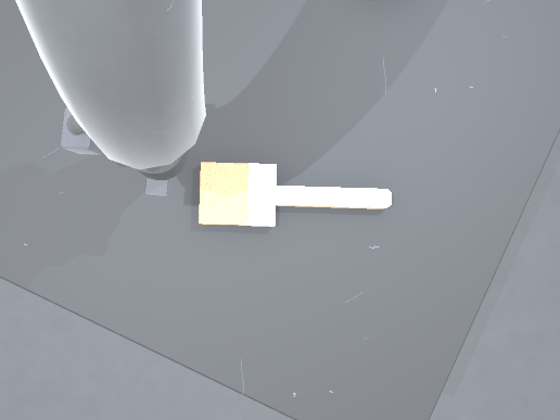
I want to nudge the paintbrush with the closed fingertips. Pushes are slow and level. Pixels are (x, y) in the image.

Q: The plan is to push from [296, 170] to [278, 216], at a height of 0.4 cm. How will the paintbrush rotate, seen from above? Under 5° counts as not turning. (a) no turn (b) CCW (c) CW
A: c
